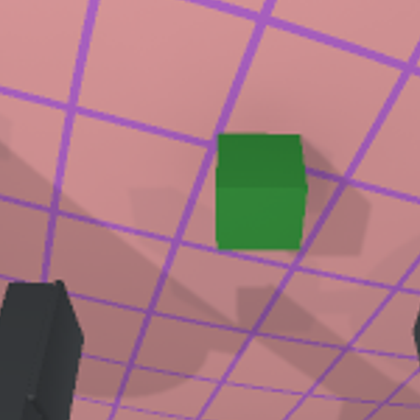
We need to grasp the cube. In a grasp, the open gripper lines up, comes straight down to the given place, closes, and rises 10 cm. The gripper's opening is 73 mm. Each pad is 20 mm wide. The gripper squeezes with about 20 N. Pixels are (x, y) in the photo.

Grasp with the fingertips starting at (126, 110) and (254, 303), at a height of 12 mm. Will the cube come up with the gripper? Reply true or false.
false
